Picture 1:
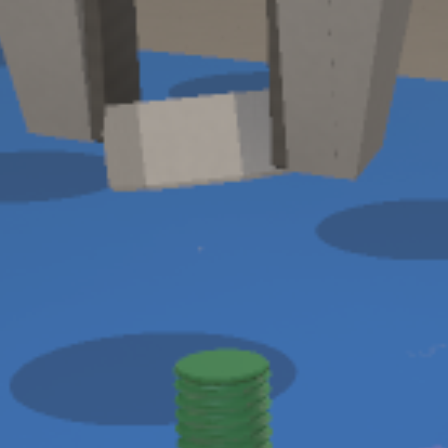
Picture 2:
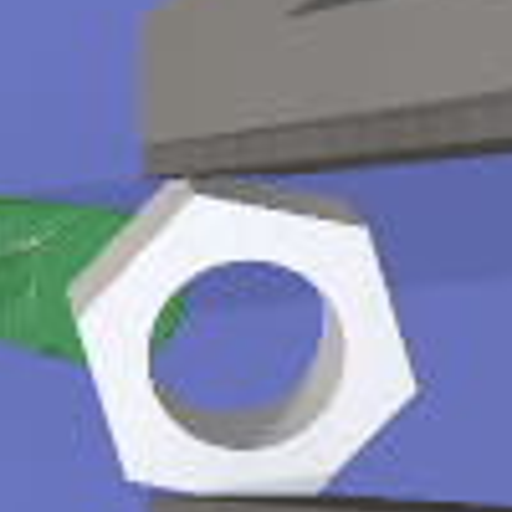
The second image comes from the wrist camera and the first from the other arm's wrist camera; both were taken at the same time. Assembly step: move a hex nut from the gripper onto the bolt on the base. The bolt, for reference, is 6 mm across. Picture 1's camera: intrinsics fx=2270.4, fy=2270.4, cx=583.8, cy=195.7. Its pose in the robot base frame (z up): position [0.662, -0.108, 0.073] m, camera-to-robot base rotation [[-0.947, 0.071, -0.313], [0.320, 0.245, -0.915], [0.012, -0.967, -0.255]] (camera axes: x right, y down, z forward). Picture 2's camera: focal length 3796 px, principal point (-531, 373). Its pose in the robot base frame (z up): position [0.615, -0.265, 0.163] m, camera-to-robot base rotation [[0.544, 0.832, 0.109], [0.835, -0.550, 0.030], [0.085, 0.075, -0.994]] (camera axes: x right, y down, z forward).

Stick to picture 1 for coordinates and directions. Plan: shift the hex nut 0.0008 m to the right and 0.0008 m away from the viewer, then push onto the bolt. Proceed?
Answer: No. Swing the hex nut's tail end 4.5° to the right and 12.4° toward the viewer, pivoting on its leading end. Then make that move, and slide it straight on.
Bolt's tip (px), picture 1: (222, 363)
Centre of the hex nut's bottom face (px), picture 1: (202, 182)
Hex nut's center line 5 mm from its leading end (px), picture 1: (193, 98)
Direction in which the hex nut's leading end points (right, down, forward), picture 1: [0.10, 0.99, 0.06]
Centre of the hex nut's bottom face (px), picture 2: (228, 321)
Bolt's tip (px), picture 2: (109, 290)
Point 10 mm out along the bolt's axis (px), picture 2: (183, 305)
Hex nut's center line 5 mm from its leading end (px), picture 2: (245, 354)
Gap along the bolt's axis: 0.0117 m
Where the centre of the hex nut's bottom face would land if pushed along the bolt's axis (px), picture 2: (137, 301)
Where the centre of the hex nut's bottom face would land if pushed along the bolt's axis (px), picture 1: (208, 368)
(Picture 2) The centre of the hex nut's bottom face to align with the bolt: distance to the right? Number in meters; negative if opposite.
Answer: -0.0011
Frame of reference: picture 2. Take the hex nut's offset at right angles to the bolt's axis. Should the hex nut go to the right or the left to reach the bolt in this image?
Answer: The left
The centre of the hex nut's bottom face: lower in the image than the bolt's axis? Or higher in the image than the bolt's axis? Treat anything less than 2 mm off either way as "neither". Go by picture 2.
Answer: neither
